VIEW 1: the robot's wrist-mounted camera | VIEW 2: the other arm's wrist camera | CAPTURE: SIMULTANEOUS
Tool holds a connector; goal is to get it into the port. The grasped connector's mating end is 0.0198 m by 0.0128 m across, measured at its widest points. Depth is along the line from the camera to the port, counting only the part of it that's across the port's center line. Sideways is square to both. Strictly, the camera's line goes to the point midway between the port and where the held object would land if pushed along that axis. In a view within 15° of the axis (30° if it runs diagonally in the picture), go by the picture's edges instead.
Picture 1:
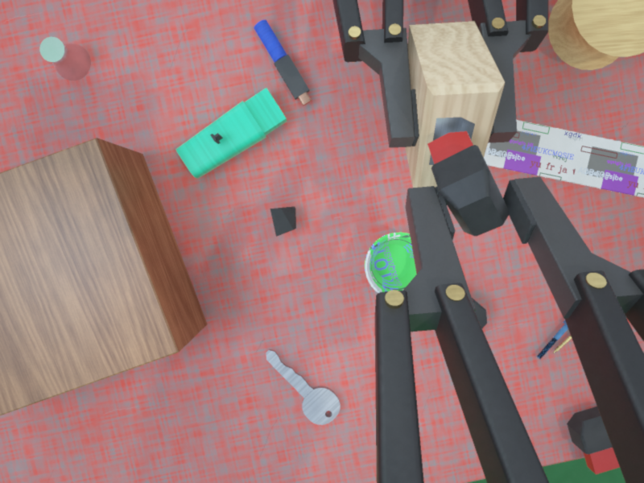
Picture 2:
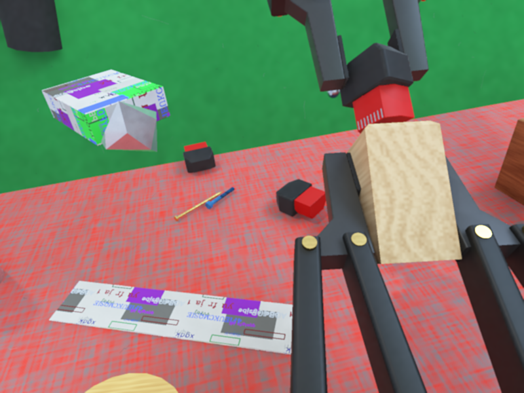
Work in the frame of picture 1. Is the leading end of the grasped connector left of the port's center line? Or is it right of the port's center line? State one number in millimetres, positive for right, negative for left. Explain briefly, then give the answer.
Tip at (455, 153), port at (451, 141)
Gap along the axis ≈ 6.2 mm
Pushed straight in, it lands at (451, 142)
Its miss has a component of 0.1 px right
Scale that way ≈ 2.97 px/mm
Offset = 0.1 / 2.97 = 0.0 mm
Answer: 0.0
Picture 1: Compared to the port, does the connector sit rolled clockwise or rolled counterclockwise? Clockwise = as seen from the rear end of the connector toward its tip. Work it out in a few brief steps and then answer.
Across its tip, its midline runs from (438, 161) to (473, 144)
Matched to the port, that would run from (436, 155) to (473, 151)
So it's rolled about 30° counterclockwise
Answer: counterclockwise
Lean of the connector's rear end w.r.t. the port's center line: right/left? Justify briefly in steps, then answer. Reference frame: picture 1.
Tip at (455, 153)
30 mm back along its center line: (480, 216)
If it were straight, that would be at (474, 216)
The difference has a component of 5.9 px right
At about 3.49 px/mm, that's 5.9 / 3.49 = 1.7 mm
Its rear end leans asin(1.7 / 30) = 3° that way, so its tip points left
Answer: right
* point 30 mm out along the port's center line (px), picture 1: (470, 201)
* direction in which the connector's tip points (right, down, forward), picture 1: [-0.06, -0.76, 0.64]
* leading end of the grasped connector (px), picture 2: (382, 126)
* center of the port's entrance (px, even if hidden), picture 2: (384, 141)
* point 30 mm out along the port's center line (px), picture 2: (375, 70)
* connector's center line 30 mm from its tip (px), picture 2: (369, 57)
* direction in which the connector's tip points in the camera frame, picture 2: [0.12, 0.97, -0.19]
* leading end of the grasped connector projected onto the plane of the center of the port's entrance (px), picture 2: (384, 141)
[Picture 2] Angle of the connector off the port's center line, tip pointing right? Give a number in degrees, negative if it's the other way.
3
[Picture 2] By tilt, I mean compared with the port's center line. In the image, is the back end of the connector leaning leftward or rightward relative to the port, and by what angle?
Leftward, 3°
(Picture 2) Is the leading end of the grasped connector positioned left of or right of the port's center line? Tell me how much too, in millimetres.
left, 0.2 mm
